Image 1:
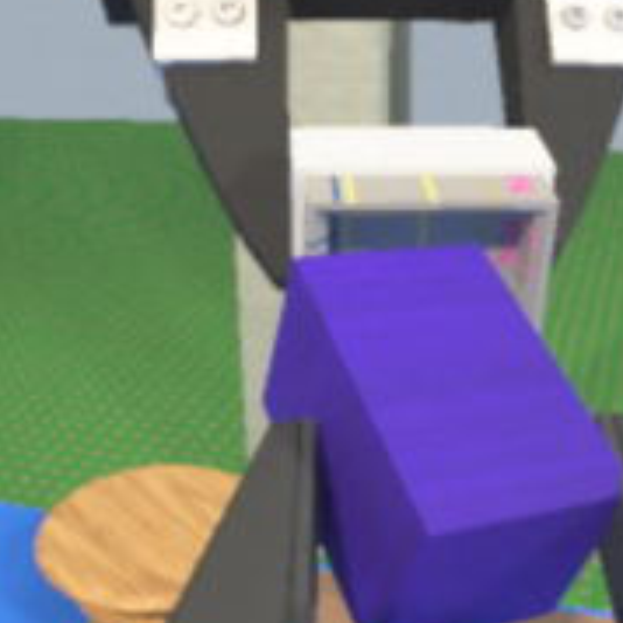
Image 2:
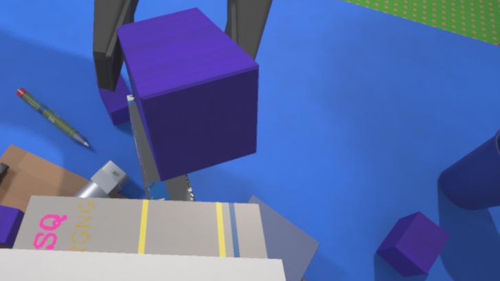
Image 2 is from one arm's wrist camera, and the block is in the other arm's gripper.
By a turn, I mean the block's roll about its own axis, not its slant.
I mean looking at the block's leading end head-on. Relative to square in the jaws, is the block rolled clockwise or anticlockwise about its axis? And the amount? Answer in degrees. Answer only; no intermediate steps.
Anticlockwise, 14 deg

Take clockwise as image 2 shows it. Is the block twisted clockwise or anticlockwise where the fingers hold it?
Anticlockwise

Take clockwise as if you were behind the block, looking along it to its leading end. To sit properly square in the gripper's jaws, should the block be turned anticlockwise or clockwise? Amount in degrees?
Anticlockwise, 14 deg

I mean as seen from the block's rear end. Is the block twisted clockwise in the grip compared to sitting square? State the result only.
Yes

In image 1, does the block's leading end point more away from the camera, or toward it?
Away
